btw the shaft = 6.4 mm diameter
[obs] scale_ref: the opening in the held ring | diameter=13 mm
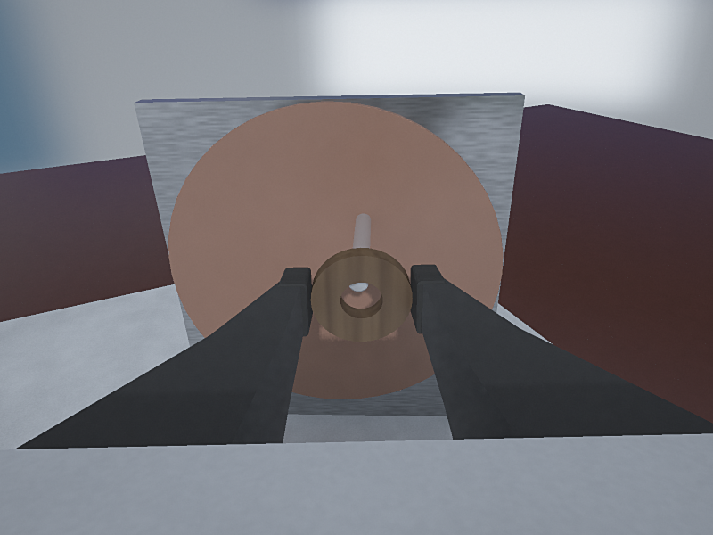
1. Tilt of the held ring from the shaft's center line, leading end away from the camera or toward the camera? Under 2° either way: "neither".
neither
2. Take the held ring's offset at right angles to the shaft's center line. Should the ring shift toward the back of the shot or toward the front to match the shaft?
Toward the front
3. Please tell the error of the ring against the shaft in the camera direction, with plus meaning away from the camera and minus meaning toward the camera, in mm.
+0.8 mm
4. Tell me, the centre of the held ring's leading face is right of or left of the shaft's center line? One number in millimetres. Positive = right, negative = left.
1.0
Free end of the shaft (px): [358, 284]
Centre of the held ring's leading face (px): [361, 291]
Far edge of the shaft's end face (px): [358, 291]
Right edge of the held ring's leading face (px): [410, 293]
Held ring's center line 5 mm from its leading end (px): [361, 299]
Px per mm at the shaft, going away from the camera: 2.7
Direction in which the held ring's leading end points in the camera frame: [-0.01, -0.48, 0.88]
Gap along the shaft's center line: 2.9 mm
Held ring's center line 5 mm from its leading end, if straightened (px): [360, 299]
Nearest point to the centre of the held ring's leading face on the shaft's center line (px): [358, 288]
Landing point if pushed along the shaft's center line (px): [361, 286]
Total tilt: 3°
